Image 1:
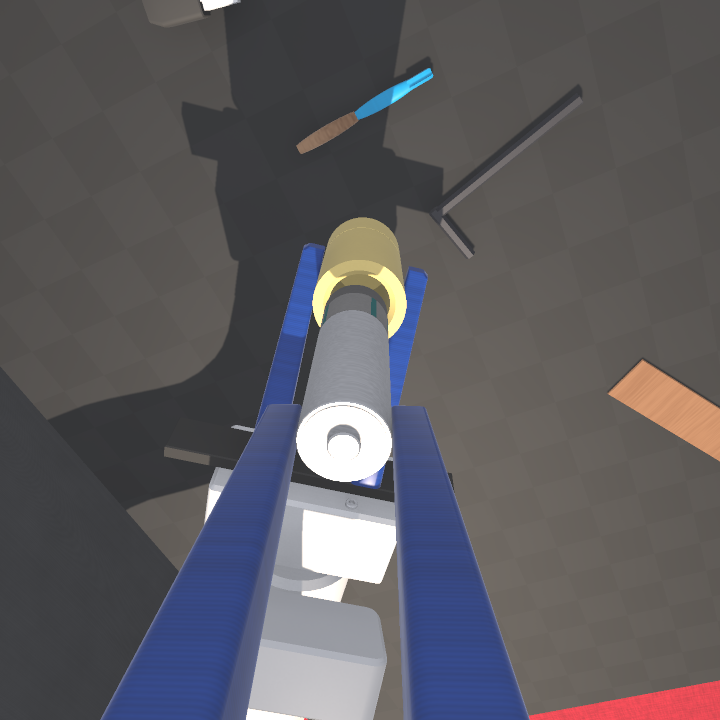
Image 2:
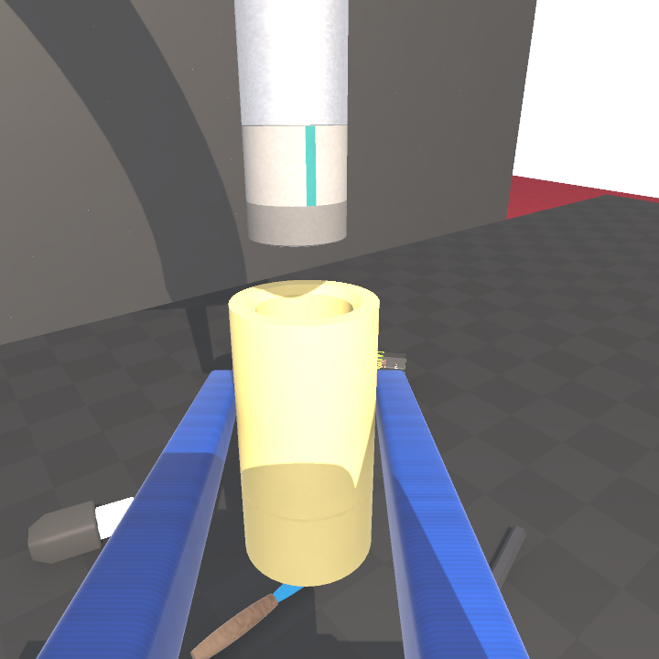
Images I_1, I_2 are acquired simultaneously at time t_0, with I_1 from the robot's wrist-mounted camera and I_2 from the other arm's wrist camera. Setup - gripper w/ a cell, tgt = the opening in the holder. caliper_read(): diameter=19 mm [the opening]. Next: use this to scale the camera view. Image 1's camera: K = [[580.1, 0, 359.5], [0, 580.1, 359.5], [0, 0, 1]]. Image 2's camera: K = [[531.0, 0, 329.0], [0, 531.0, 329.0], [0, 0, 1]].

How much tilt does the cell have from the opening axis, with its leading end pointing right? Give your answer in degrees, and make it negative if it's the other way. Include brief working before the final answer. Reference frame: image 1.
Leading end at (355, 314)
50 mm back along its center line: (347, 403)
If it were straight, that would be at (348, 402)
The difference has a component of 1.1 px left
At about 4.75 px/mm, that's 1.1 / 4.75 = 0.2 mm
Its rear end leans asin(0.2 / 50) = 0° that way
=> 0

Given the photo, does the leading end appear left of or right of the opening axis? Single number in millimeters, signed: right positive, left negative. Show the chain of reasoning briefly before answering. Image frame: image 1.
Leading end at (355, 314), opening at (359, 305)
Gap along the axis ≈ 11.9 mm
Pushed straight in, it lands at (356, 300)
Its miss has a component of 2.9 px left
Scale that way ≈ 3.26 px/mm
Offset = 2.9 / 3.26 = 0.9 mm
=> -0.9

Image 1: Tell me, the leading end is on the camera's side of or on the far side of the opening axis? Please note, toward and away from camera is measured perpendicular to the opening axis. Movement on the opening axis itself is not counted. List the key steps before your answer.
Image 1: leading end at (355, 314), opening at (359, 305)
Image 2: leading end at (297, 237), opening at (304, 300)
Let g be the gap along the axis, d the offset away from image 1's camera, and s the offset to the right in image 1
s ≈ -0.9 mm
In image 1 it looks 2.7 mm out along the axis: 0.35 g + 0.94 d + 0.01 s = 2.7
In image 2 it looks 11.7 mm out along the axis: 0.95 g - 0.3 d + 0.03 s = 11.7
Solving: g = 11.9 mm, d = -1.5 mm
=> Camera's side

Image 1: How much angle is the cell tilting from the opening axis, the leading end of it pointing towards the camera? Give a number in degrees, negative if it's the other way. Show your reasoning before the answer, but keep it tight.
If it were straight, the cell would be seen about 22° from end-on
It's seen about 22° from end-on
Its rear end leans 22 - 22 = 0°
=> 0

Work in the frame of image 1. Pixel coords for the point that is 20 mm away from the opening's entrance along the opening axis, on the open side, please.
(357, 331)

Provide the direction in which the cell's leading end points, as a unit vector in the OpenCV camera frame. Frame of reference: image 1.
[0.03, -0.44, 0.90]

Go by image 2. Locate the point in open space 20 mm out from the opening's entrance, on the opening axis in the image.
(302, 193)

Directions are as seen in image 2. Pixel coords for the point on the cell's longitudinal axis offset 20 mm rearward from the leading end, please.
(294, 122)

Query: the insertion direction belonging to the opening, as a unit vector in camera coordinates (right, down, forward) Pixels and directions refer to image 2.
[0.00, 0.93, 0.36]

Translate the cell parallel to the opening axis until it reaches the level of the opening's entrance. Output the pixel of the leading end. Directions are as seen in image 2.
(298, 297)
